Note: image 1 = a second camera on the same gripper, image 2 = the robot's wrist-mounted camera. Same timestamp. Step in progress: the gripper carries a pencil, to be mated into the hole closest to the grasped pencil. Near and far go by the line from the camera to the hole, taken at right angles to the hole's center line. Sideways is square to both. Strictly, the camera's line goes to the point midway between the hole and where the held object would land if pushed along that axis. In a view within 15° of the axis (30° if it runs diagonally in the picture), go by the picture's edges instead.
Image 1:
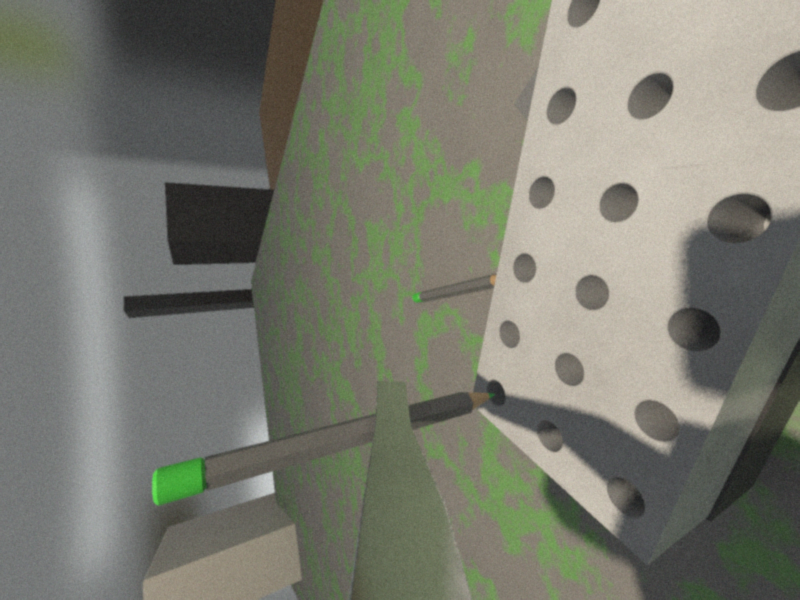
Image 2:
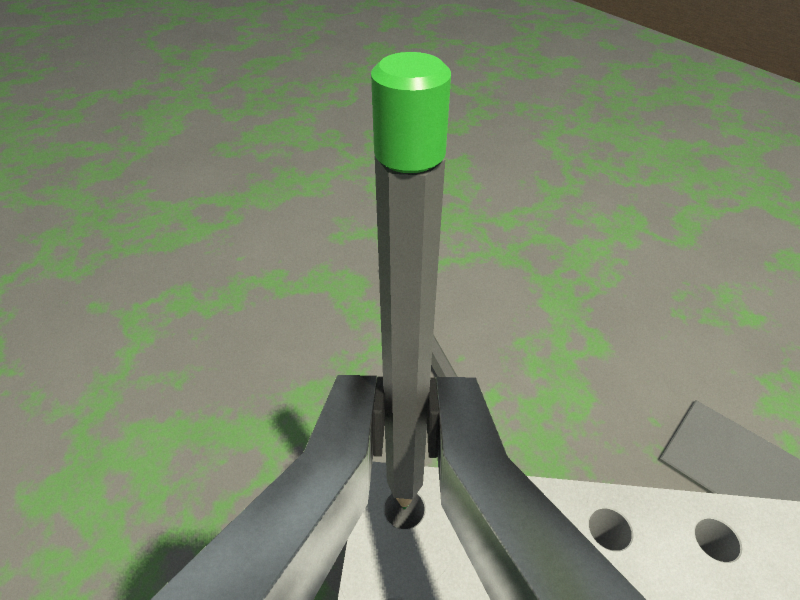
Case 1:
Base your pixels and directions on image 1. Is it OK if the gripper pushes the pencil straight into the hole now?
Yes. It's lined up and straight, so slide it straight in.
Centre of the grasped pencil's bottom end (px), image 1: (493, 394)
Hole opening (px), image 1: (495, 393)
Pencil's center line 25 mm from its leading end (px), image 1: (447, 407)
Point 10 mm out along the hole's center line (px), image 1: (478, 397)
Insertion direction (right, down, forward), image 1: [0.87, -0.06, 0.48]
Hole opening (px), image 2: (404, 508)
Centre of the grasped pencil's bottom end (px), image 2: (404, 507)
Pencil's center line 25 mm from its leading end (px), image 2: (405, 466)
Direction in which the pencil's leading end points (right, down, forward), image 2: [0.00, 0.71, 0.71]
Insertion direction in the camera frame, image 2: [0.00, 0.71, 0.71]
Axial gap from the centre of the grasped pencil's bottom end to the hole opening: 1.8 mm
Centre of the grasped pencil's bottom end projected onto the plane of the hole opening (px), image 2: (404, 510)
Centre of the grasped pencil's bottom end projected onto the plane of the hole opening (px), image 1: (496, 393)
